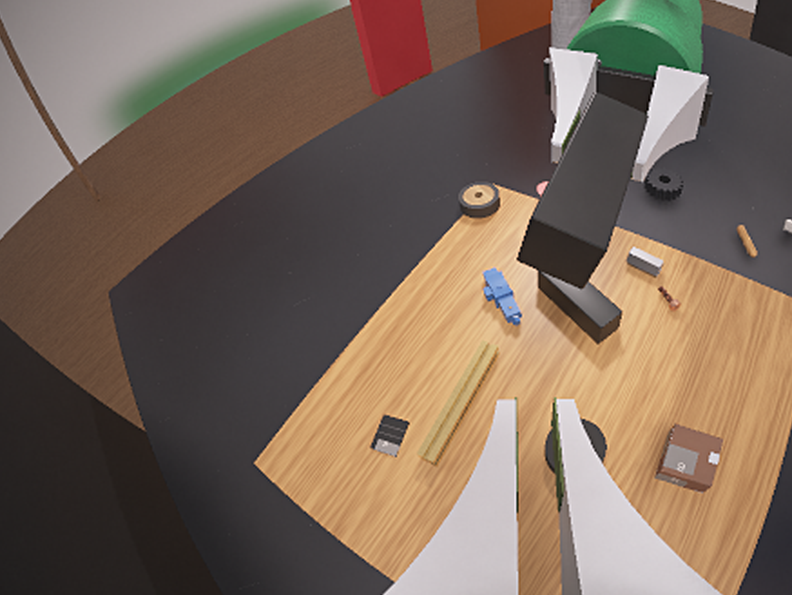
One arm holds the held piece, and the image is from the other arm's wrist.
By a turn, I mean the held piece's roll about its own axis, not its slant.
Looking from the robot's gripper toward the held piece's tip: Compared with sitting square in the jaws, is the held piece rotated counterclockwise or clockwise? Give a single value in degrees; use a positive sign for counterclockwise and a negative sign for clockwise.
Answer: 15

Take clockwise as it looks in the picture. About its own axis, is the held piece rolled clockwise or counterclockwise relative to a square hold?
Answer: Clockwise

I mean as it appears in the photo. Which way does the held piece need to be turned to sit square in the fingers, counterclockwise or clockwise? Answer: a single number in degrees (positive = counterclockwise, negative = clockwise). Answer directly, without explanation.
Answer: 15
